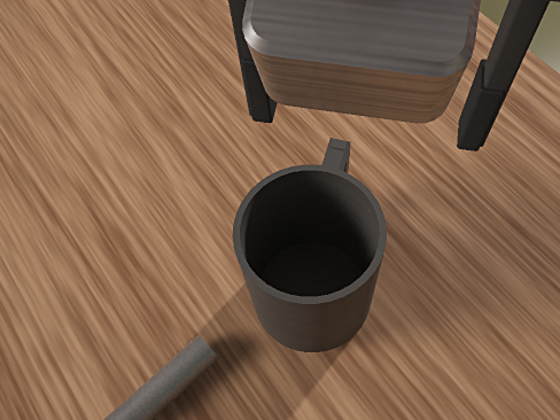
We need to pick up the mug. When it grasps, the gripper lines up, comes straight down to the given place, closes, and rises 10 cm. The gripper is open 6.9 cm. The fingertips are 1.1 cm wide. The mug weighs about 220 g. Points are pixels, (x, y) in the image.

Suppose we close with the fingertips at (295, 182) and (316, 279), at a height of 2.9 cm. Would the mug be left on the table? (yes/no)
no
